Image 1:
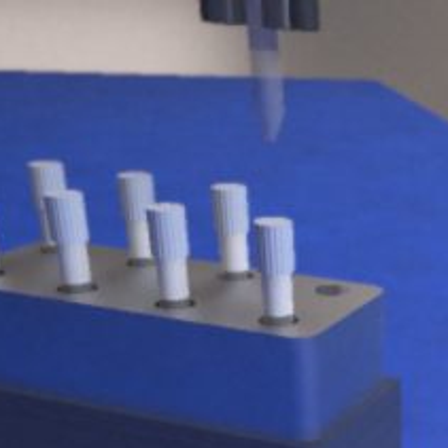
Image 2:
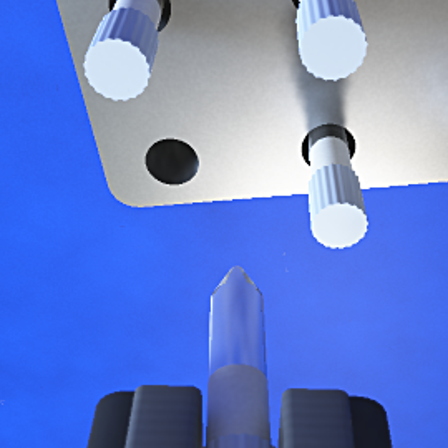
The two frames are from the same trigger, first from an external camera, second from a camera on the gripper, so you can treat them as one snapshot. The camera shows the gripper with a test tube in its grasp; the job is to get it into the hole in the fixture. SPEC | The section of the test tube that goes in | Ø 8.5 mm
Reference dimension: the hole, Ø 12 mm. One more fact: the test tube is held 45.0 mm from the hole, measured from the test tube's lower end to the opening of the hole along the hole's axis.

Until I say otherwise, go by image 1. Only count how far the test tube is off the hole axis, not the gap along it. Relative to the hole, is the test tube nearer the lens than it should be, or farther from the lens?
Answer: Farther
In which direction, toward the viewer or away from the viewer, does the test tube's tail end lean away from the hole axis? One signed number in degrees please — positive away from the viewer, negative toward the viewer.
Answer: 1.1
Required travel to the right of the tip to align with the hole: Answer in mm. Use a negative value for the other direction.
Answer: 16
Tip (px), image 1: [271, 141]
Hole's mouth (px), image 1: [330, 290]
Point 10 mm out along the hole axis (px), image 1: [330, 259]
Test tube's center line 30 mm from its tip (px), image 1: [262, 31]
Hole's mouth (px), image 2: [172, 162]
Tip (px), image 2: [236, 270]
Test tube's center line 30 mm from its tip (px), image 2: [238, 411]
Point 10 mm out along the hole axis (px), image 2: [167, 187]
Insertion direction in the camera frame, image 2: [0.01, -0.64, 0.77]
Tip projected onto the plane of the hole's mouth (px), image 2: [242, 137]
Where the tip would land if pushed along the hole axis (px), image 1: [279, 286]
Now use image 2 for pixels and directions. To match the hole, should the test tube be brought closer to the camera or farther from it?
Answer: Farther
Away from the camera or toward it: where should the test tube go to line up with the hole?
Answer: Away from it
